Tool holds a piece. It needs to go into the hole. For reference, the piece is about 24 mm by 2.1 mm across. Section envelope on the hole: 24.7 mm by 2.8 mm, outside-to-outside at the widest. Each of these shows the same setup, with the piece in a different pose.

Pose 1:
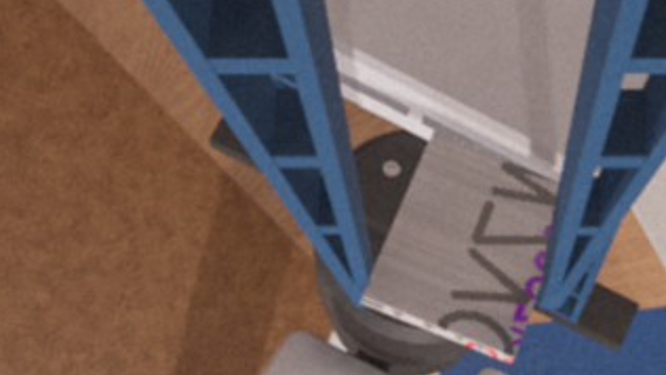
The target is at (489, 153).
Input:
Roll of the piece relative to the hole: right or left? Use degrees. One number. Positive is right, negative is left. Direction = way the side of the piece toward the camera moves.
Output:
-1
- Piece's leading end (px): (503, 162)
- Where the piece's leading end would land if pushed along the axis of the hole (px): (508, 150)

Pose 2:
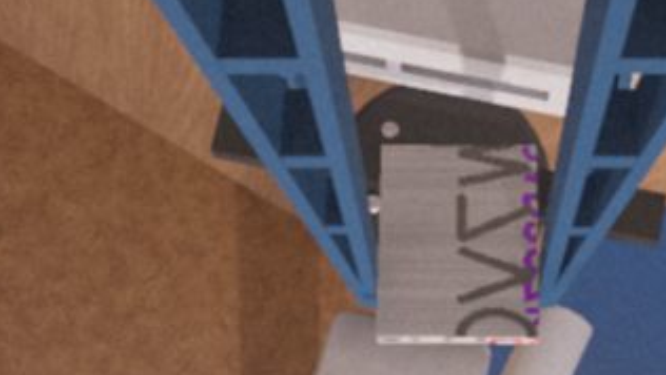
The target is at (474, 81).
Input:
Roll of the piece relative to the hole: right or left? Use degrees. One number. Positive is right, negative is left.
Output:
-2
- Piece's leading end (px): (458, 149)
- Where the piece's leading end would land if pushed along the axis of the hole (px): (475, 73)

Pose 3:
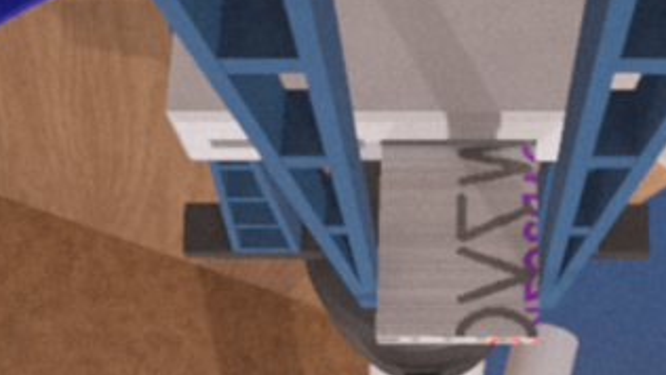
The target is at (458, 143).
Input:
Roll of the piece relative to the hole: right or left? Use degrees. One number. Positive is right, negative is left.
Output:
0
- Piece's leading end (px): (458, 149)
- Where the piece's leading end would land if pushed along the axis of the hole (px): (458, 143)

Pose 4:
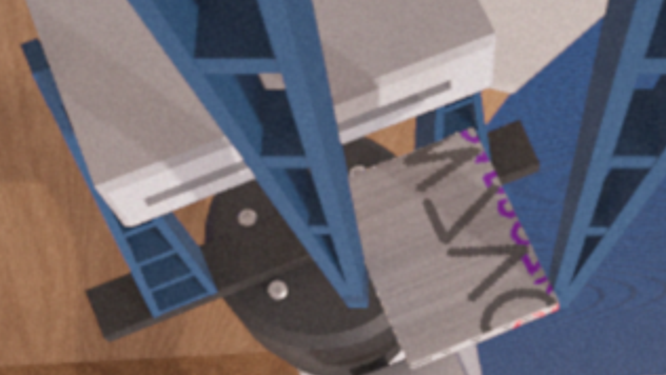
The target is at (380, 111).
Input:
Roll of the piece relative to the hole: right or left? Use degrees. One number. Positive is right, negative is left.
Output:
0
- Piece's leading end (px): (401, 158)
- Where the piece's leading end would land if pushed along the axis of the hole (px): (380, 112)

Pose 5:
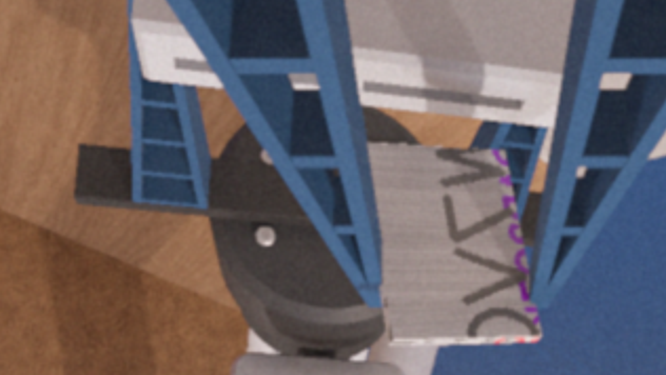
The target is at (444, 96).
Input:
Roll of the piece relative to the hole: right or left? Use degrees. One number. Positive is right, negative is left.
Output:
+10
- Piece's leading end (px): (432, 149)
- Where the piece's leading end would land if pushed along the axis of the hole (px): (433, 121)

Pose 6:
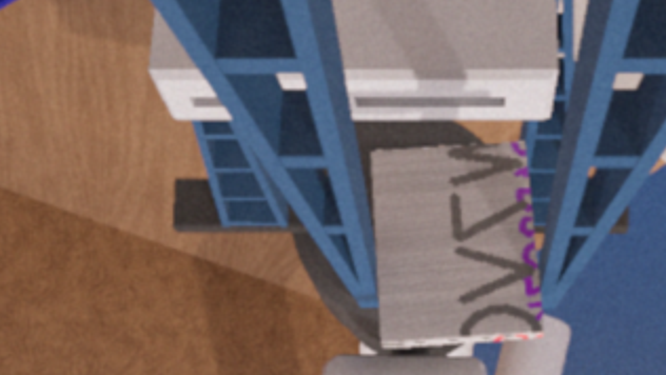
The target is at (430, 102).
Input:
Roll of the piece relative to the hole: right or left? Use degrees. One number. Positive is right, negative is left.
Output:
0
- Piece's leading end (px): (447, 149)
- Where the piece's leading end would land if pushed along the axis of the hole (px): (448, 88)

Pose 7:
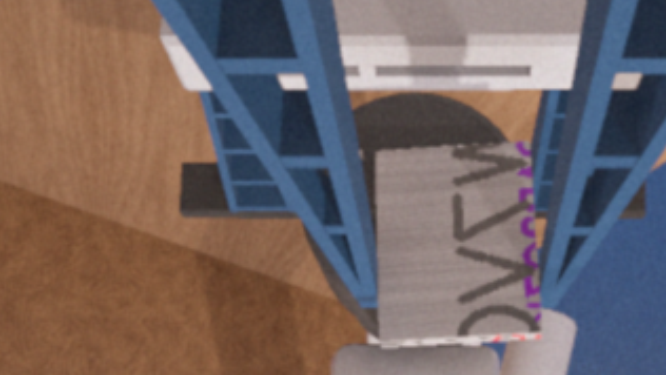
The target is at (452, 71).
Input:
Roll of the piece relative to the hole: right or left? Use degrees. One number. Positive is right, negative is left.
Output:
-3
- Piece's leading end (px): (452, 149)
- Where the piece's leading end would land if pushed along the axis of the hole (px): (453, 82)

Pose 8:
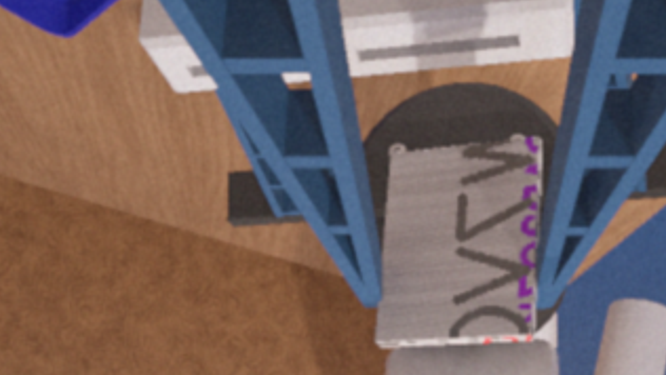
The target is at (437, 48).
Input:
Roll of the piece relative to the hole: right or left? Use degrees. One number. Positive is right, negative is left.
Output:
-9
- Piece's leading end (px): (465, 148)
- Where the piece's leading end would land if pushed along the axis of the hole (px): (465, 87)
